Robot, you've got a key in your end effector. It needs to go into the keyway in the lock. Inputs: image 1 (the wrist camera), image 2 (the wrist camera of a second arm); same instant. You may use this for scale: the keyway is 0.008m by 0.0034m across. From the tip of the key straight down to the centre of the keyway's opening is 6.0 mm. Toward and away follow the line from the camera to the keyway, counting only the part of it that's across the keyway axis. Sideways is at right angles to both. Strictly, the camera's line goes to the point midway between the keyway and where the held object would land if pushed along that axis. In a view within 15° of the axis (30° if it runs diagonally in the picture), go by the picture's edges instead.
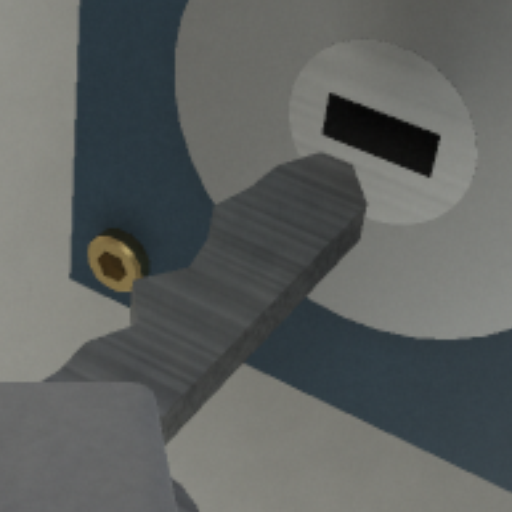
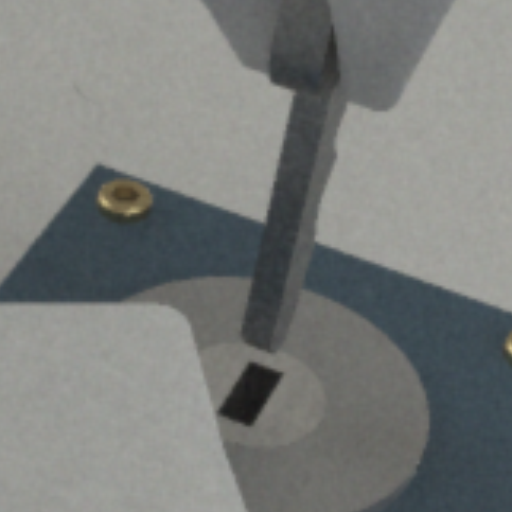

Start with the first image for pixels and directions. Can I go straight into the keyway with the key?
Yes. It's lined up and straight, so push it straight in.
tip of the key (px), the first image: (333, 176)
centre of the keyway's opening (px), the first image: (380, 134)
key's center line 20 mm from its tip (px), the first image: (159, 347)
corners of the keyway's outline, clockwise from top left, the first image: (329, 91), (441, 134), (430, 178), (322, 134)
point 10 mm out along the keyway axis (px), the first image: (304, 210)
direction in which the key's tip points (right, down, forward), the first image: [0.60, -0.57, 0.56]
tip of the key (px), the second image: (265, 342)
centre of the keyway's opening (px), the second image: (250, 393)
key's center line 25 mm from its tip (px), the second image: (324, 93)
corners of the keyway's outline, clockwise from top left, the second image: (249, 360), (284, 374), (251, 428), (215, 414)
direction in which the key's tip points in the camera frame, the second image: [-0.06, 0.63, 0.78]
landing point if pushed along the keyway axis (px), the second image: (253, 393)
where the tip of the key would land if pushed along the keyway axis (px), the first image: (378, 131)
